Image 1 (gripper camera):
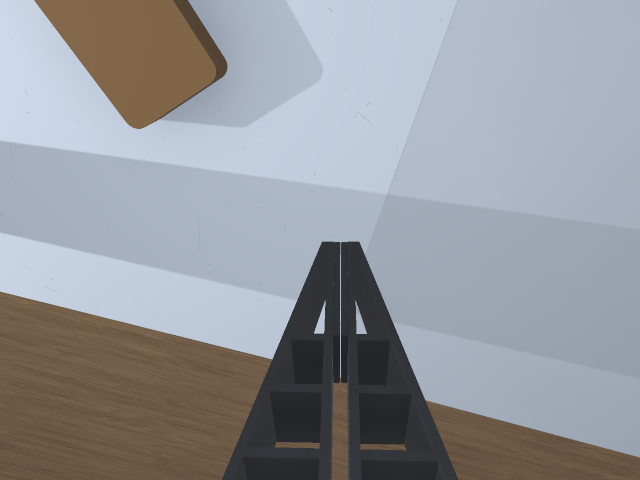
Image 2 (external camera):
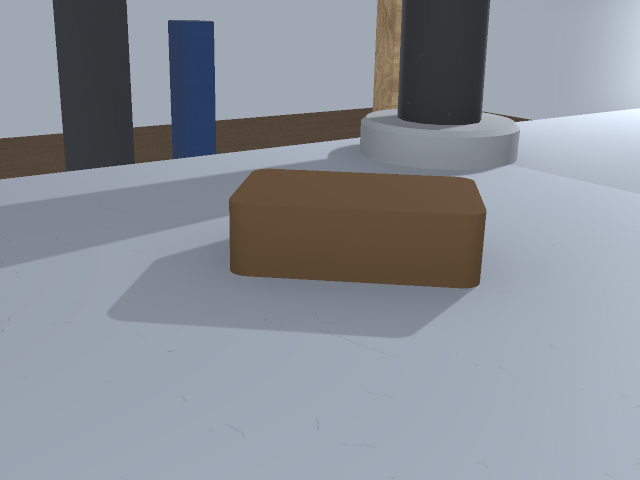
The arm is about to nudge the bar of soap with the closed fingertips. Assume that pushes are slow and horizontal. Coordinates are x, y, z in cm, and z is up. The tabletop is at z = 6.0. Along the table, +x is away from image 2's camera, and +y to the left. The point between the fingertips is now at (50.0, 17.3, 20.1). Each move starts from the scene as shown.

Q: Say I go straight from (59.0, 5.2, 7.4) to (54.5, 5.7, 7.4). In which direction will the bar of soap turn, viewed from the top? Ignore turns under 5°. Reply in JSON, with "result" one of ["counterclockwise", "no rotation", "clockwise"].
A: {"result": "clockwise"}

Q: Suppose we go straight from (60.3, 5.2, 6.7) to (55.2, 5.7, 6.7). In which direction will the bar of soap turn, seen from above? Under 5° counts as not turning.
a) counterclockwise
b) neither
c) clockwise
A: c

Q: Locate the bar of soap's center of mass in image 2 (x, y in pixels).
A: (357, 223)
